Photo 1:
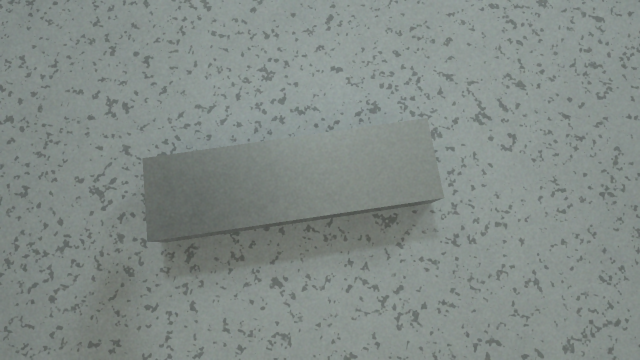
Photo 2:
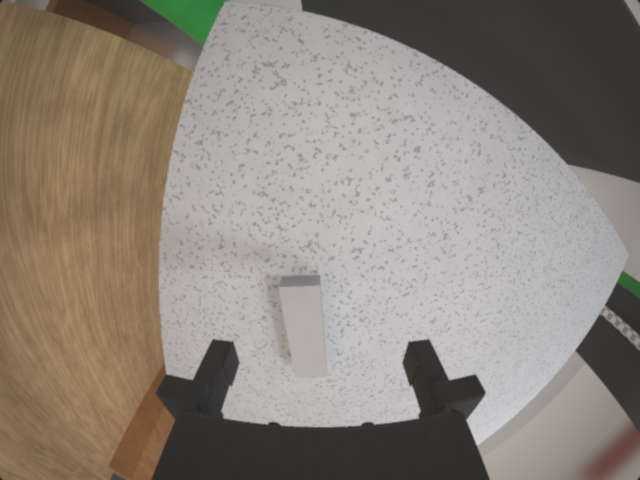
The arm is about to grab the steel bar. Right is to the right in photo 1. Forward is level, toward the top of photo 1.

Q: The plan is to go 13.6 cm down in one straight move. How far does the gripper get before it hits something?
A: About 12.7 cm
